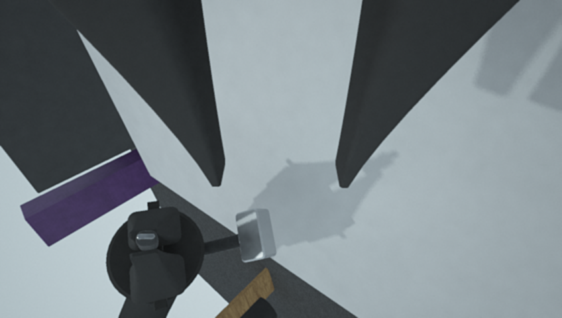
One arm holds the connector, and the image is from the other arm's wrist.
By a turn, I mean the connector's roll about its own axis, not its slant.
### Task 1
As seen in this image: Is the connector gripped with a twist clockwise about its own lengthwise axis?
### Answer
yes
